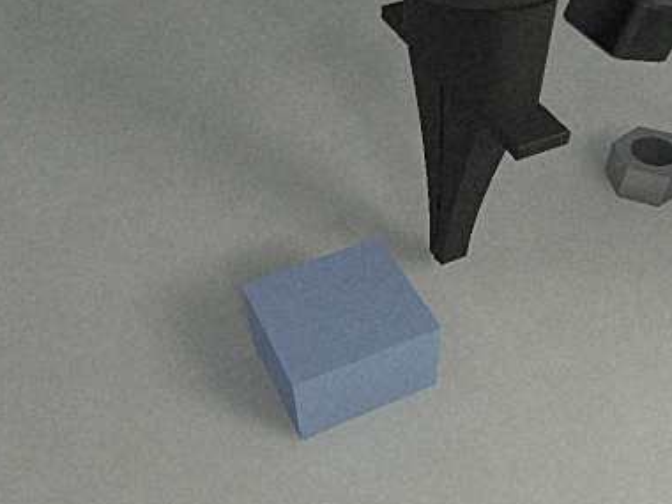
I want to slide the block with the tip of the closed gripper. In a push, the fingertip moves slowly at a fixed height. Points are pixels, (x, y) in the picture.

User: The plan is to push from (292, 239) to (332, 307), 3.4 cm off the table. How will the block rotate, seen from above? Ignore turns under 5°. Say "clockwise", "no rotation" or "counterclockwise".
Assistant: no rotation
